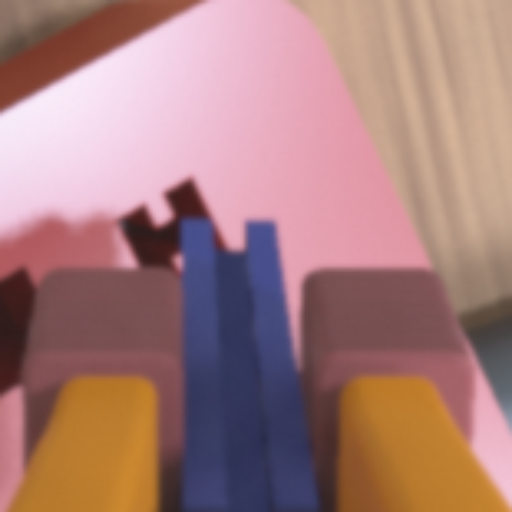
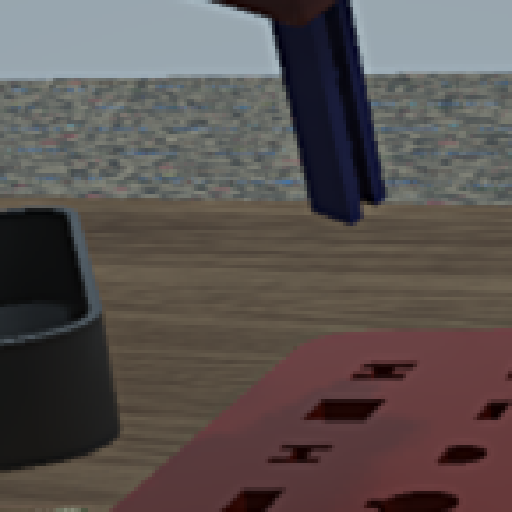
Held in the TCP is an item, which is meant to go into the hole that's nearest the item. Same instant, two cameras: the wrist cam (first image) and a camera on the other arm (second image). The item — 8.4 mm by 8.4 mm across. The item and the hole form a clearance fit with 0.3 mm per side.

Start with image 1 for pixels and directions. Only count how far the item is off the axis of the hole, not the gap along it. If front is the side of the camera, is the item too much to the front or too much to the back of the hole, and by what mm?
Too much to the front, 4 mm.
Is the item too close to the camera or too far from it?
Too close
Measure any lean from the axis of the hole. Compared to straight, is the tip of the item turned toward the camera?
No
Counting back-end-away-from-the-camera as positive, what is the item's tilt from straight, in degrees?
-14.7 degrees
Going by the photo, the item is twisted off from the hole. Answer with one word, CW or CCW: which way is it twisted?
CW
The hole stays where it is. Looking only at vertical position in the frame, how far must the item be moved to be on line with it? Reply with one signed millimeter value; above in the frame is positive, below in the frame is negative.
+1 mm
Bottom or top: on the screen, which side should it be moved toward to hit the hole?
top
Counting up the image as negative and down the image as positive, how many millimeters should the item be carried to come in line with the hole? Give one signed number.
-1 mm
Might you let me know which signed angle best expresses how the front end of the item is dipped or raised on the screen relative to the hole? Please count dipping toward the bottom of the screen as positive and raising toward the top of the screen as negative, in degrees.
-16.2°
